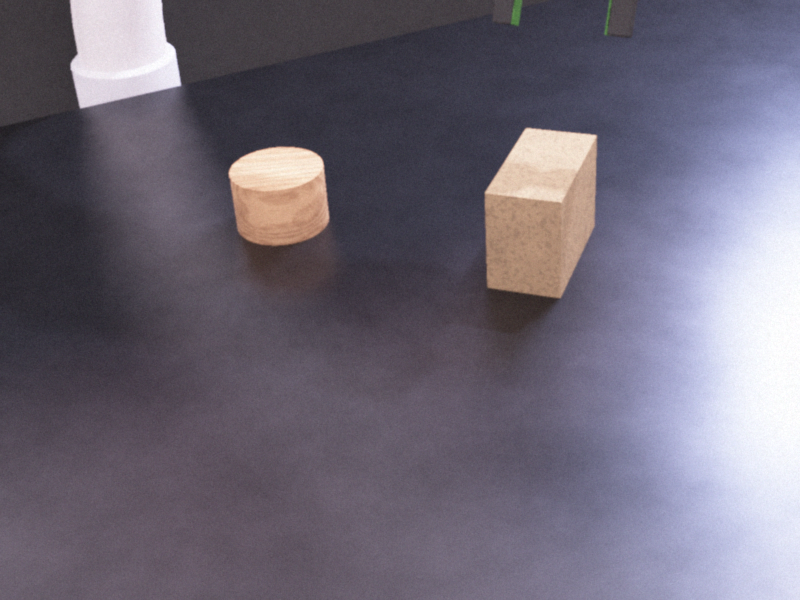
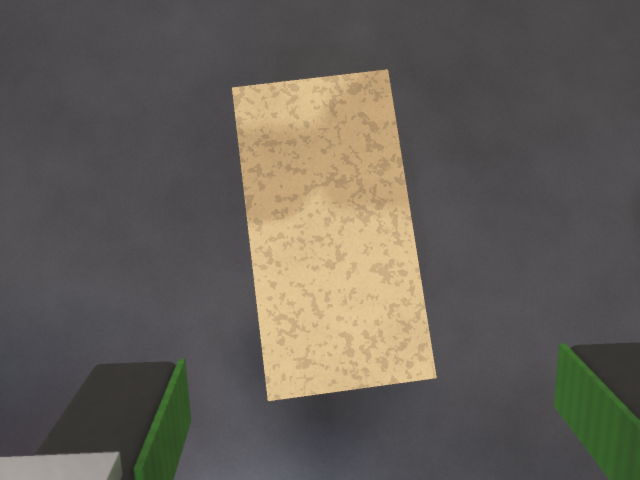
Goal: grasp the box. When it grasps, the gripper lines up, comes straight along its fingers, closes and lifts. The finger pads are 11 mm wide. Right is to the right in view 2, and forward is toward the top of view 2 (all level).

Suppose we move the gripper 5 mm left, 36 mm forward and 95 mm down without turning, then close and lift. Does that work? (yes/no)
yes

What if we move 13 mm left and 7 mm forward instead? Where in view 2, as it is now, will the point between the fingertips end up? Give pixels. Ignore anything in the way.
[289, 335]

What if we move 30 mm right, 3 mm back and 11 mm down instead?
[536, 396]
